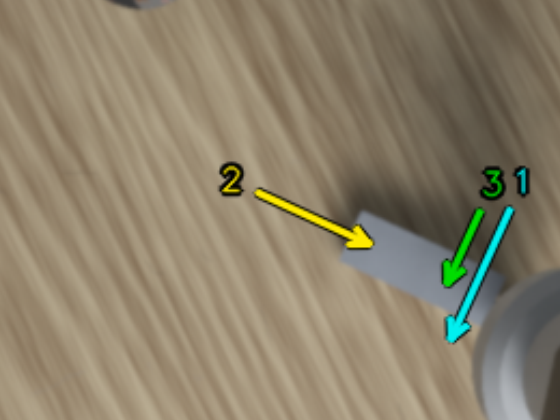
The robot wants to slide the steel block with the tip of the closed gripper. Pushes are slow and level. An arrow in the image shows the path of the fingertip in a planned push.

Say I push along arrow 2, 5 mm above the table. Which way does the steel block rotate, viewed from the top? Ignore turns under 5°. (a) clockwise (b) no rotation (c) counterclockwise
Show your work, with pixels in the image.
The push goes from (258, 192) to (368, 243).
In the image, it goes mostly right.
The center of mass is at (421, 269).
The push's line passes through the center of mass.
Pushing right, through the center of mass, slides it with almost no turn.
Answer: b
